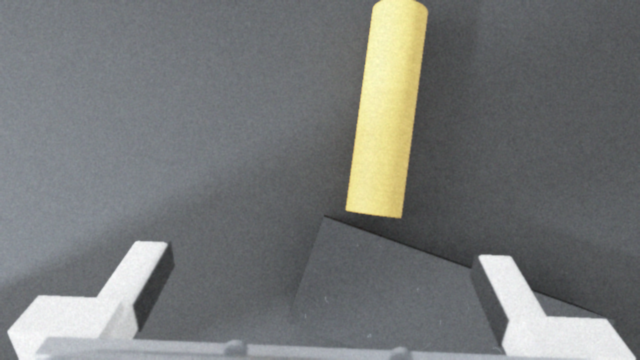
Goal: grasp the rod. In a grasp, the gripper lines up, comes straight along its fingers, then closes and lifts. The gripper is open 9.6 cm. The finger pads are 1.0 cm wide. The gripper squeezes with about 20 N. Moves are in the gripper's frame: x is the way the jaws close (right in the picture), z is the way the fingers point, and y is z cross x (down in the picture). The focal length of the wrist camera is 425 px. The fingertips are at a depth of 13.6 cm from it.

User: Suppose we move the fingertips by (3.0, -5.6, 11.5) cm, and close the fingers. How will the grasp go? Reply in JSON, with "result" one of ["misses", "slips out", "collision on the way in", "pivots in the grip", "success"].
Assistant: {"result": "misses"}

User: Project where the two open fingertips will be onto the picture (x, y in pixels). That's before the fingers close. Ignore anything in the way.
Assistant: (294, 23) and (486, 30)

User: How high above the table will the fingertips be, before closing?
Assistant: 4.5 cm

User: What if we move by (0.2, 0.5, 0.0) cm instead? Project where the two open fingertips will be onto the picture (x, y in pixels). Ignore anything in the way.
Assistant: (181, 265) and (475, 277)

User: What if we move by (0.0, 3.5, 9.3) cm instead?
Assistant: (237, 200) and (411, 207)

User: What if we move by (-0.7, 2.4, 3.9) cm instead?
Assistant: (195, 242) and (418, 250)
